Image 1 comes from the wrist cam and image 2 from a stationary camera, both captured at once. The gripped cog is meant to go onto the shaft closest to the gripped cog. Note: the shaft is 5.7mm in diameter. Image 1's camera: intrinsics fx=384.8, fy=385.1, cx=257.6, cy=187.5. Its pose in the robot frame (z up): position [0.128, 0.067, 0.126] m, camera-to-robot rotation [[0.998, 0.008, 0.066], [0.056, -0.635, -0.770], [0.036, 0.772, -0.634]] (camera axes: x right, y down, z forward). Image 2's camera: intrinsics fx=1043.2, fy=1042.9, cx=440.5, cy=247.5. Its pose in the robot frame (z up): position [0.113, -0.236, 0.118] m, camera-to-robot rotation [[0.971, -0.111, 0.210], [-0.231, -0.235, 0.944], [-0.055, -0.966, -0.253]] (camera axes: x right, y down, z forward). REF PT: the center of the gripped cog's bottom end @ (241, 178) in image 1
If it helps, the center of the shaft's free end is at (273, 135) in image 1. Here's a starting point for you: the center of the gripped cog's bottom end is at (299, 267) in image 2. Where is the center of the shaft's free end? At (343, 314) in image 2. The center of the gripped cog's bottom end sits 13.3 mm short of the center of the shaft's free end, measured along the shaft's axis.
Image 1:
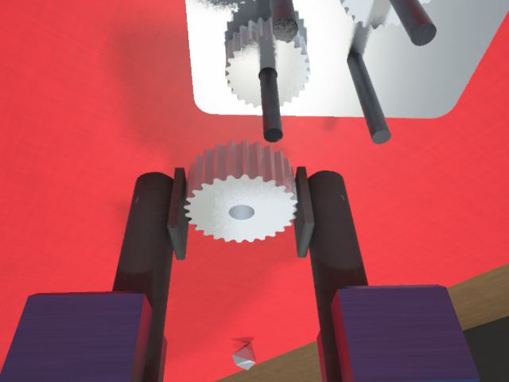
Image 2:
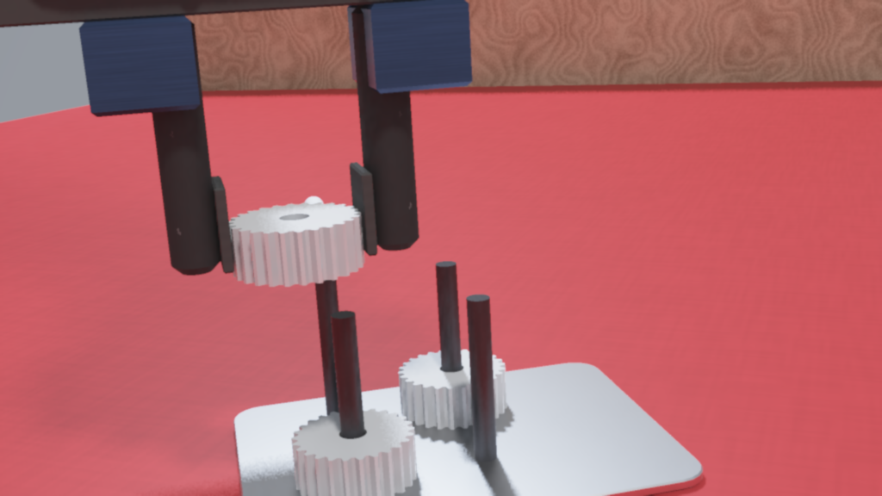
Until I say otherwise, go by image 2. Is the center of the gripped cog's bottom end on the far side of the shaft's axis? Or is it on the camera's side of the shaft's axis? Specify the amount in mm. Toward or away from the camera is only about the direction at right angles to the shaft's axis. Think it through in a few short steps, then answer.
Image 2: leading end at (299, 267), shaft at (343, 314)
Image 1: leading end at (241, 178), shaft at (273, 135)
Let g be the gap along the axis, d the offset away from image 2's camera, and s the offset to the right in image 2
s ≈ -8.8 mm
In image 2 it looks 11.2 mm out along the axis: 0.95 g + 0.31 d + 0.01 s = 11.2
In image 1 it looks 10.8 mm out along the axis: 0.68 g - 0.71 d + 0.18 s = 10.8
Solving: g = 13.4 mm, d = -4.6 mm
Answer: camera's side, 4.6 mm
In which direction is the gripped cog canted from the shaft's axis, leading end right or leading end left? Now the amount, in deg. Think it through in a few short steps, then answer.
Leading end at (299, 267)
10 mm back along its center line: (295, 223)
If it were straight, that would be at (295, 223)
The difference has a component of 0.0 px left
At about 4.62 px/mm, that's 0.0 / 4.62 = 0.0 mm
Its rear end leans asin(0.0 / 10) = 0° that way
Answer: 0°
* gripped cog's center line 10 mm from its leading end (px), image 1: (241, 207)
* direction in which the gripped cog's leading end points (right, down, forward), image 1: [-0.04, -0.77, 0.63]
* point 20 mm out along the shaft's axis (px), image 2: (336, 229)
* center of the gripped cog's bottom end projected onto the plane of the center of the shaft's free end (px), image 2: (304, 324)
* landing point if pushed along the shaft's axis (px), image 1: (240, 144)
